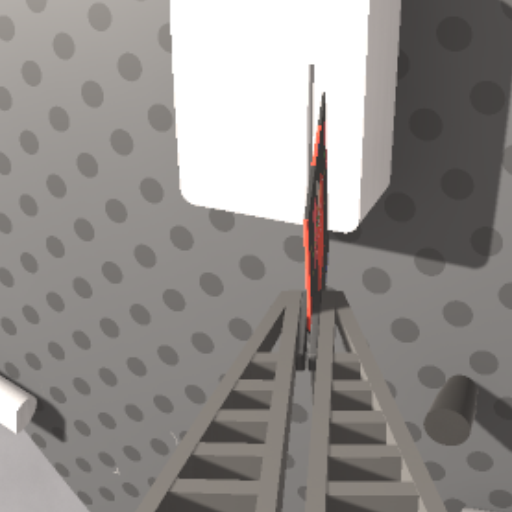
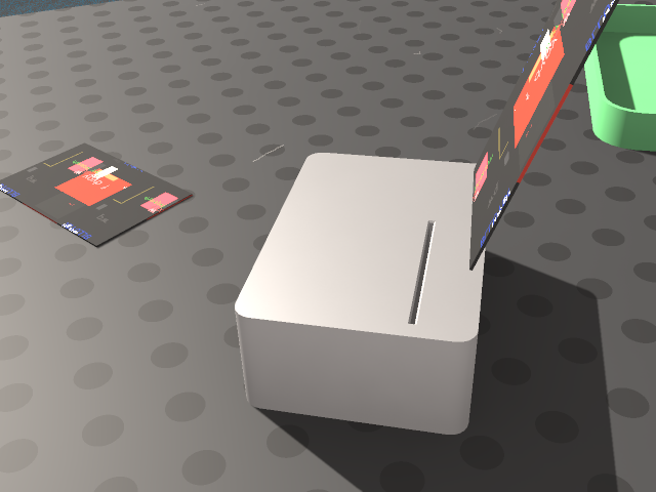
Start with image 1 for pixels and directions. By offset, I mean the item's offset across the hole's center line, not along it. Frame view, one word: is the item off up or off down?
down
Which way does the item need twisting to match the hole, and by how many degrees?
Clockwise, 2.3°
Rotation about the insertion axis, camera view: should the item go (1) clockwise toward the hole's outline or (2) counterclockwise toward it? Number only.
1
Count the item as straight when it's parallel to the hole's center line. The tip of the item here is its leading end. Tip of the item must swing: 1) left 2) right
2
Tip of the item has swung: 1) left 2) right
1
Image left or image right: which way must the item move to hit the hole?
Image left
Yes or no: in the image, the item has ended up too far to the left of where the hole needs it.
No
